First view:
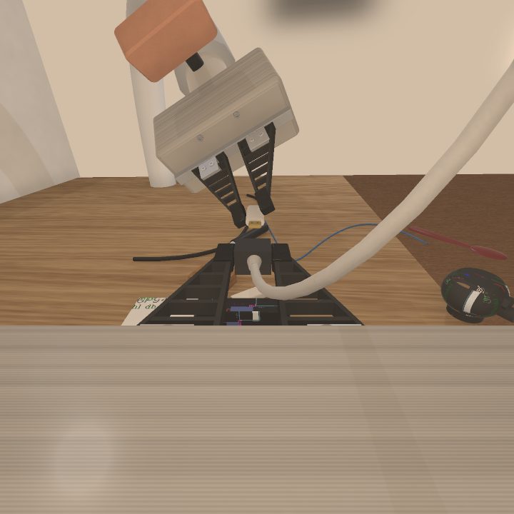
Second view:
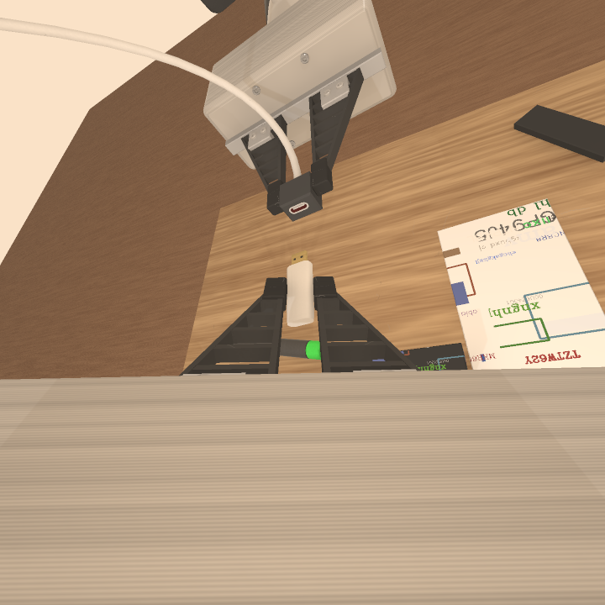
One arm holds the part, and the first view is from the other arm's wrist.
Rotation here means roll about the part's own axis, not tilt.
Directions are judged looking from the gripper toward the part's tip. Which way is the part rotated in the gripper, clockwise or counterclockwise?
Counterclockwise
